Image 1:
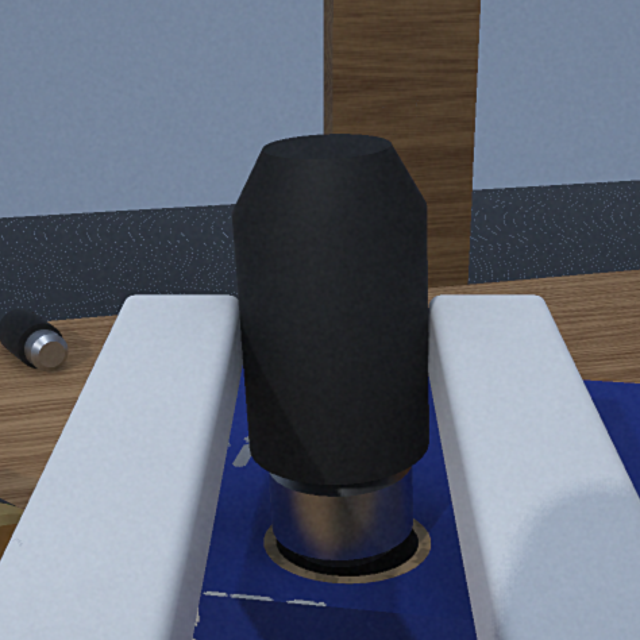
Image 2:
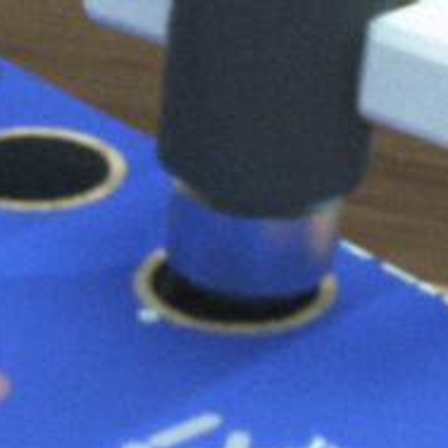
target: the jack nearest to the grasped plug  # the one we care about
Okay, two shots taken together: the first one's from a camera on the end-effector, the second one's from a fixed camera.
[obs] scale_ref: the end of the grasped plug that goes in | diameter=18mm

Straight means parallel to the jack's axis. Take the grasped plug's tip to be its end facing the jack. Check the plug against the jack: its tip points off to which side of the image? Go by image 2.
Left
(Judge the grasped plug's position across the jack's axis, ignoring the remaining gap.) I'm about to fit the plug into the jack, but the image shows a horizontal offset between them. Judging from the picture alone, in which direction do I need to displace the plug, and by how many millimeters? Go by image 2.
Left, 1.1 mm.
